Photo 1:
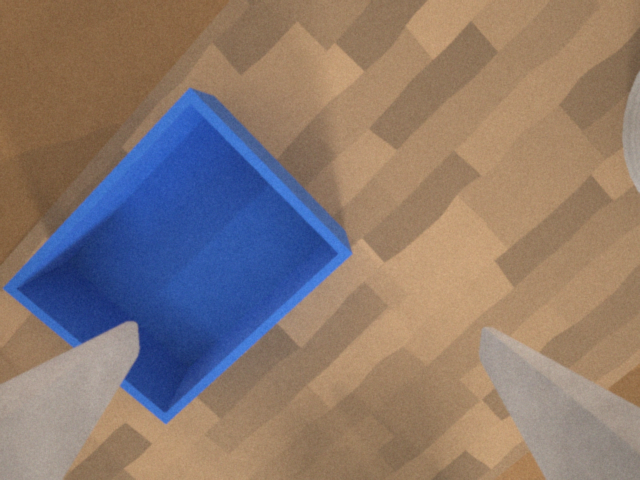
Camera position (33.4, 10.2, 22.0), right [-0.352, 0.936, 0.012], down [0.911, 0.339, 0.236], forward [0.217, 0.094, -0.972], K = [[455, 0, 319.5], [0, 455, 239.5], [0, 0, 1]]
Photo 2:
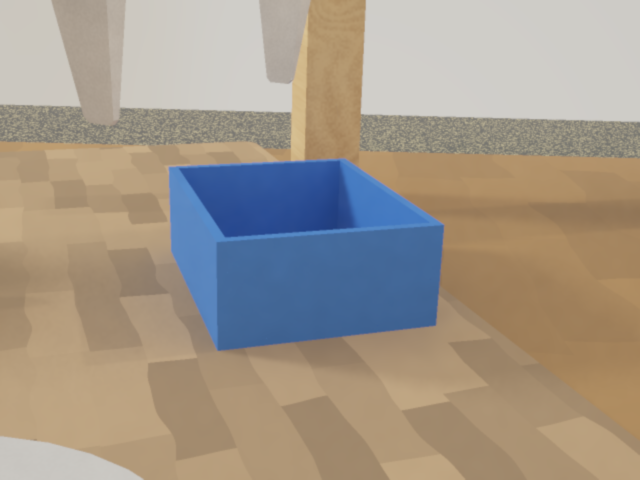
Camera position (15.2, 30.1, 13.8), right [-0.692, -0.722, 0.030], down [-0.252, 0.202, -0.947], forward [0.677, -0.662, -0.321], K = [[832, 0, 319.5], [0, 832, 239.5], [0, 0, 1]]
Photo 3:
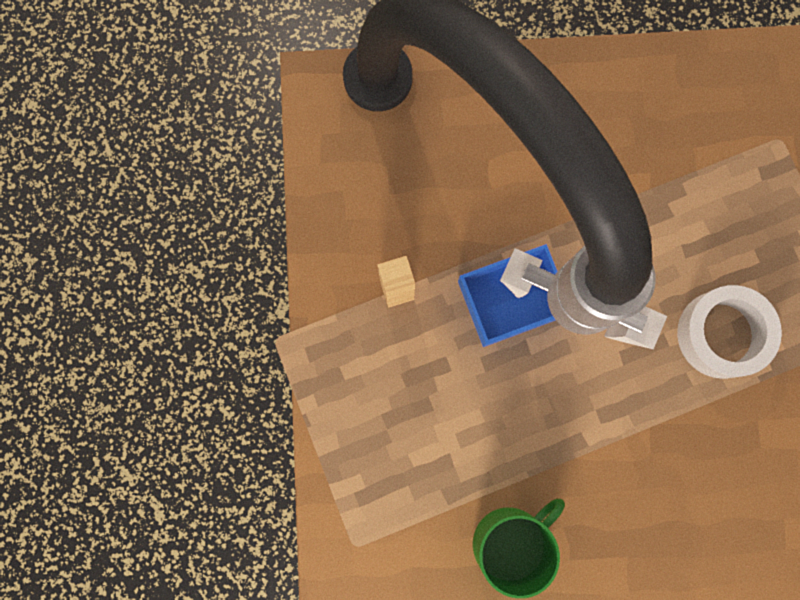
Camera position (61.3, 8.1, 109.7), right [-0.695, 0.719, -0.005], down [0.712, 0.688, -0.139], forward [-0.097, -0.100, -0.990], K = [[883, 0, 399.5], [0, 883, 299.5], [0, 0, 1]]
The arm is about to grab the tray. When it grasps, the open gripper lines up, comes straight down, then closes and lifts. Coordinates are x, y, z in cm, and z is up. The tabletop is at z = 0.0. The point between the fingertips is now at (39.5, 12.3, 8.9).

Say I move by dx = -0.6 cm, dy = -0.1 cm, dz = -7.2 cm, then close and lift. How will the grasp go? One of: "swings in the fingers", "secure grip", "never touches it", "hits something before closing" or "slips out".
secure grip

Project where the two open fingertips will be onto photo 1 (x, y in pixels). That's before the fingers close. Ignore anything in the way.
(198, 256) and (429, 260)

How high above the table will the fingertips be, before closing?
1.7 cm

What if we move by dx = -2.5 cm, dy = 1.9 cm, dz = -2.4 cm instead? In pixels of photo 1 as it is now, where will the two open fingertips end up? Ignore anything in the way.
(233, 262) and (533, 268)

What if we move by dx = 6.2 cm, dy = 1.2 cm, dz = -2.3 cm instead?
(148, 455) and (419, 458)

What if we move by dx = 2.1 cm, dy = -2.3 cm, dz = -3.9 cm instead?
(105, 319) and (372, 323)

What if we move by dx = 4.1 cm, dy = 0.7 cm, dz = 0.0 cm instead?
(125, 450) and (445, 454)
